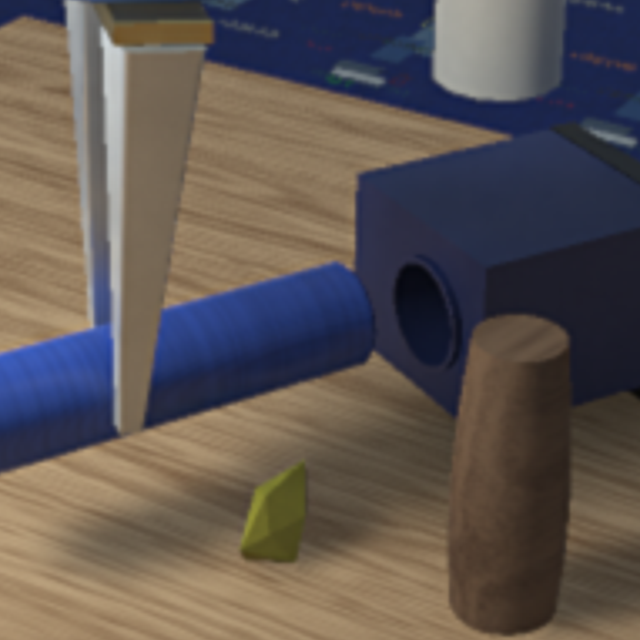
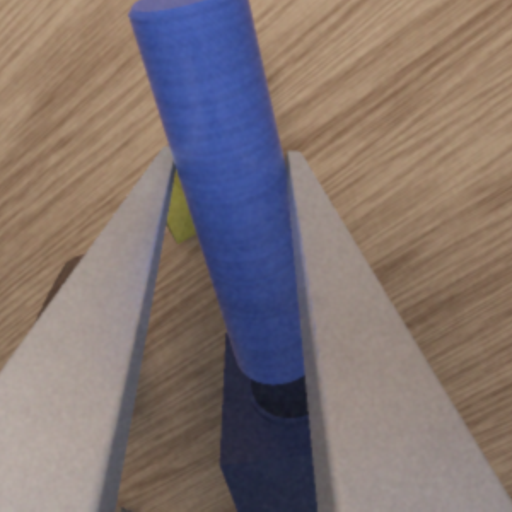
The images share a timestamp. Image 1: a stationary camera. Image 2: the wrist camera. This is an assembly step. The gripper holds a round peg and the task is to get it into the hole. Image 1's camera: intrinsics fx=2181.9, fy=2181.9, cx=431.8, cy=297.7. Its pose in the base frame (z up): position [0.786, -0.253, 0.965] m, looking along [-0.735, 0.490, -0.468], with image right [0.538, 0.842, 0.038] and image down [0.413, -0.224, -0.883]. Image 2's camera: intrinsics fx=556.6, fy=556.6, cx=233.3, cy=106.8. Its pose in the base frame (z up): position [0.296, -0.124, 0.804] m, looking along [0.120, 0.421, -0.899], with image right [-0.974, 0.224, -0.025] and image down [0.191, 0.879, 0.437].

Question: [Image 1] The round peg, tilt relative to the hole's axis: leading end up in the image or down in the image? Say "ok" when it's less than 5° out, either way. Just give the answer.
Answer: ok
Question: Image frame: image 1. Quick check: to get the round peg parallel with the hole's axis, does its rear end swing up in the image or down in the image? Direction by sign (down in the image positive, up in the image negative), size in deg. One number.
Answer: -1
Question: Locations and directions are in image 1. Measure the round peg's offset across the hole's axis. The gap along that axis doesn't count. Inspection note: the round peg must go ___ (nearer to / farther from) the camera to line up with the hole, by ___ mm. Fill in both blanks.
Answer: Farther from, 4 mm
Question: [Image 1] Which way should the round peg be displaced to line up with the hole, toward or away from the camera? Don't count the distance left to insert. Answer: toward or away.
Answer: away
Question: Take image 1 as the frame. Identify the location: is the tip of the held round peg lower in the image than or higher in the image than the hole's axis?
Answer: higher
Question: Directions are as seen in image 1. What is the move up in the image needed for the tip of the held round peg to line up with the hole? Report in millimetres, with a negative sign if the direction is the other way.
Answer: -6
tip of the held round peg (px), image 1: (351, 312)
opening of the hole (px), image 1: (422, 314)
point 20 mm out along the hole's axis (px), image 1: (363, 330)
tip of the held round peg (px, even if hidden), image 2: (279, 348)
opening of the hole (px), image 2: (292, 377)
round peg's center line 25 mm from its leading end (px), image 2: (264, 292)
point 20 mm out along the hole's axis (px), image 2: (282, 339)
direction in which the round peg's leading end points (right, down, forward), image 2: [0.22, 0.89, 0.40]
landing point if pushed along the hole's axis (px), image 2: (292, 395)
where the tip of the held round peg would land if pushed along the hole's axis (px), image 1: (424, 293)
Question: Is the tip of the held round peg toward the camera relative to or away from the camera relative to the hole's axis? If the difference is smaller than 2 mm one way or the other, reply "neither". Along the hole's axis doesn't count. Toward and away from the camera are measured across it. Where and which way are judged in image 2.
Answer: toward
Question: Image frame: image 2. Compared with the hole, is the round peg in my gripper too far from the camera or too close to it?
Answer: It's too close to the camera.
